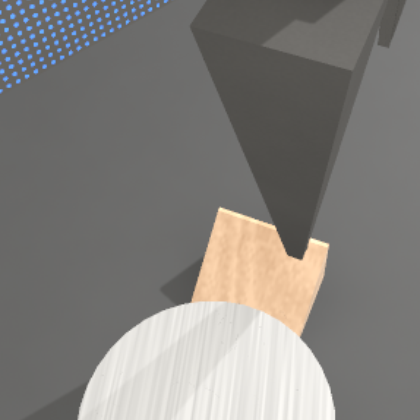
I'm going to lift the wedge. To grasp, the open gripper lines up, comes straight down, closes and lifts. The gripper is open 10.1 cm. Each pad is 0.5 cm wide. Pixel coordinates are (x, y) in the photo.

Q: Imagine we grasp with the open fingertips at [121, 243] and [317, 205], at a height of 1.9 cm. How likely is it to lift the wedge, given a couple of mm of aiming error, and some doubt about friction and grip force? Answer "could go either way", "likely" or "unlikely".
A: unlikely
